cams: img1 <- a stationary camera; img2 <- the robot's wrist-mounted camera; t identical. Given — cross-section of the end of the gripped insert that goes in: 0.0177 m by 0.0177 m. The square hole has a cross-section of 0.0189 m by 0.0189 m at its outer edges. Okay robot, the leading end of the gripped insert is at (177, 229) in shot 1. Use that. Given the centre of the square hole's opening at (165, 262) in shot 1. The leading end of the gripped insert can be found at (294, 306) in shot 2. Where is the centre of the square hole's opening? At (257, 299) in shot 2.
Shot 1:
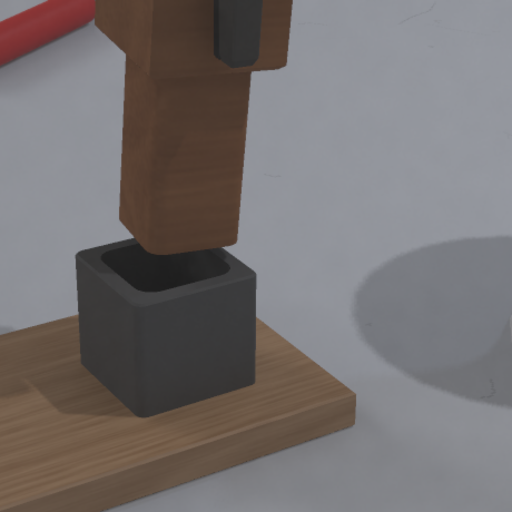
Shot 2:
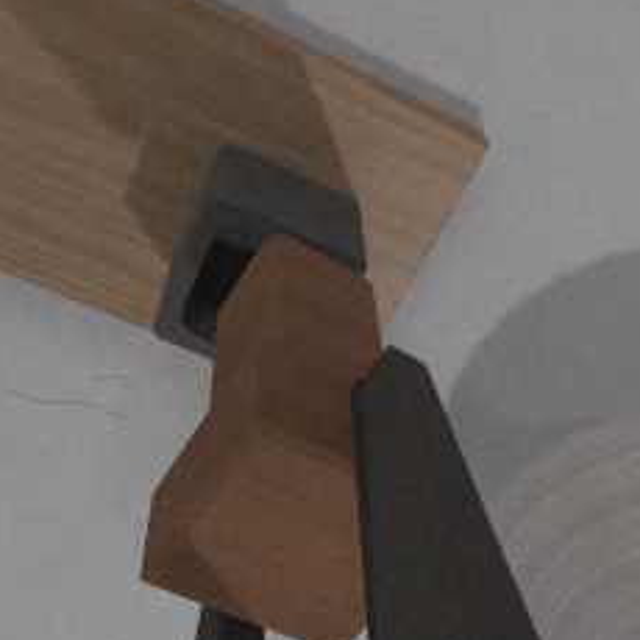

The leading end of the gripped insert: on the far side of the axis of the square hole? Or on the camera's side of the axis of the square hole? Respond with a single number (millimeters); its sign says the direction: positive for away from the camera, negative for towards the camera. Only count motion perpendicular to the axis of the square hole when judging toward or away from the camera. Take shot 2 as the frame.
-1
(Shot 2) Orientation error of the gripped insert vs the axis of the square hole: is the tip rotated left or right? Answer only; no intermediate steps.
Left
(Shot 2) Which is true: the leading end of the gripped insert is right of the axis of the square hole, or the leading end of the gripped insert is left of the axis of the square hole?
Right
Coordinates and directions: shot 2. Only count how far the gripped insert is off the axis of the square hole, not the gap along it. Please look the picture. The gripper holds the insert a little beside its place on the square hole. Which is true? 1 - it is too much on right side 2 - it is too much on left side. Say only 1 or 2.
1
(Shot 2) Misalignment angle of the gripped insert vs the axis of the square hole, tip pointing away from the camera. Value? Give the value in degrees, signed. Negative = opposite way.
-4
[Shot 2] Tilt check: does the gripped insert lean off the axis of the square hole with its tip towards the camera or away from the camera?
Towards
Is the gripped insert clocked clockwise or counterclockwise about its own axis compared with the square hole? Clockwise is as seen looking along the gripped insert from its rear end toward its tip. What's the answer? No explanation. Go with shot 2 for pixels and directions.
Clockwise
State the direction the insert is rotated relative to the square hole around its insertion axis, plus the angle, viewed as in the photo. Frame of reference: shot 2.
clockwise, 6°
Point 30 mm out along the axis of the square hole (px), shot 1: (161, 104)
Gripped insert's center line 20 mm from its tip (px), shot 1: (184, 126)
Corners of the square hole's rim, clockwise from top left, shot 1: (93, 254), (185, 231), (237, 271), (143, 295)
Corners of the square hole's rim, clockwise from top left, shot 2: (222, 217), (344, 271), (289, 374), (173, 327)
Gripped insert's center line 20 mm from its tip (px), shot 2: (297, 387)
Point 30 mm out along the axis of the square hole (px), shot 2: (246, 410)
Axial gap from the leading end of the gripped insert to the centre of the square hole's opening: 4 mm
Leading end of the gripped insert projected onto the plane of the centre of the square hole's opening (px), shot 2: (295, 293)
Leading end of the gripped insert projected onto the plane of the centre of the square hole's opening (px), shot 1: (178, 250)
